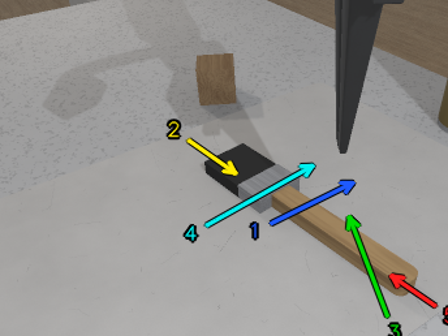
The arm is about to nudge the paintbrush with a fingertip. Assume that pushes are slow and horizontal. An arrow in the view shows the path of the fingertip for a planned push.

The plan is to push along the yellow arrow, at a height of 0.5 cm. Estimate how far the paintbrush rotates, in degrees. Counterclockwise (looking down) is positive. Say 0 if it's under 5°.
0
